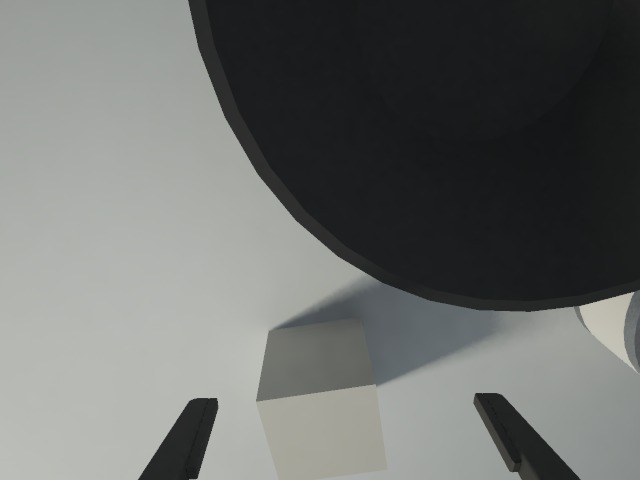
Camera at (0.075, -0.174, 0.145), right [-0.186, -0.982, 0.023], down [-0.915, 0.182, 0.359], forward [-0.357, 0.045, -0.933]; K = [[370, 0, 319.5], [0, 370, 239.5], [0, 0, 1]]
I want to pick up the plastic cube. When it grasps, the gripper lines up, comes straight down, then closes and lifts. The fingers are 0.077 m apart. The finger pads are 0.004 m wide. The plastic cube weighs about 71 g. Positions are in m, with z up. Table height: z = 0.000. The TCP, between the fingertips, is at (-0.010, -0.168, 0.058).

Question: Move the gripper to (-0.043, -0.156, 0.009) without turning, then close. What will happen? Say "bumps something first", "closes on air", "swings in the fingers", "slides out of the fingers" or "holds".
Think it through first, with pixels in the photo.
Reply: Open fingertips: (238, 377) and (405, 375)
Their height above the table: 0.009 m
Way in: clear.
The fingers overlap it by 0.034 m from their tips.
Width at the pads: 0.043 m
Once gripped, the pads press on it about 10° from head-on.
Weight: about 71 g
Center of mass: (323, 394), 0.002 m horizontally from the middle of where it's gripped
The pads can hold that.
Answer: holds
